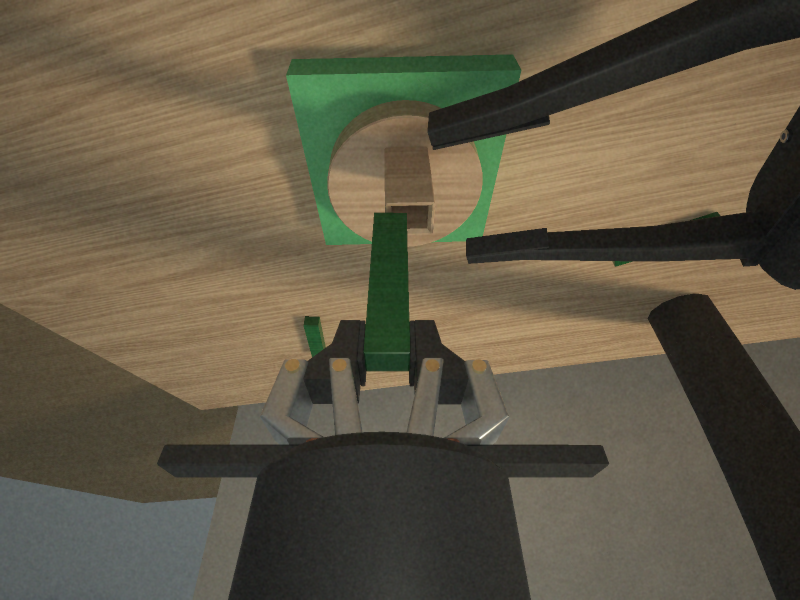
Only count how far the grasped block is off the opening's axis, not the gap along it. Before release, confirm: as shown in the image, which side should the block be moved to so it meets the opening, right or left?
Right
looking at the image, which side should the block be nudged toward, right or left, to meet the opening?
right
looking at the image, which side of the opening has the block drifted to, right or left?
left
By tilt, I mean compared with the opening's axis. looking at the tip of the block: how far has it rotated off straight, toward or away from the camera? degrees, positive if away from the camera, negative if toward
+5°
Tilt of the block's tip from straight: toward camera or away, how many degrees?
Away, 5°
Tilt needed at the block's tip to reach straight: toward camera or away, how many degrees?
Toward, 5°
